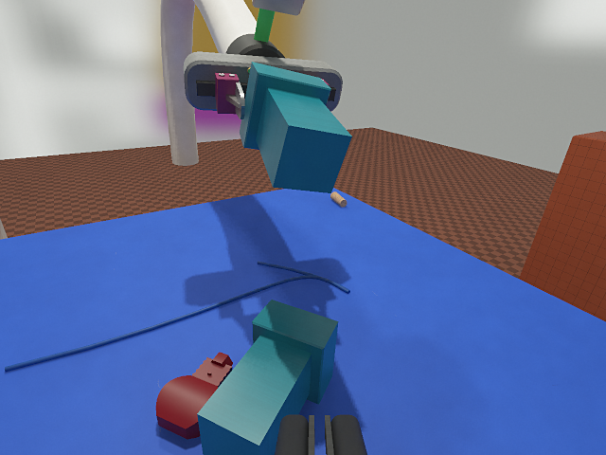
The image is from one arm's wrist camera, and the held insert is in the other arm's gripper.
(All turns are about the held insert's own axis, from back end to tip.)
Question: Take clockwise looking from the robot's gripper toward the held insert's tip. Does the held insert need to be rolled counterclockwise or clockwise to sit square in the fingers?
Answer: clockwise
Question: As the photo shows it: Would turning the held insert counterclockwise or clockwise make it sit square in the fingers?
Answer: counterclockwise
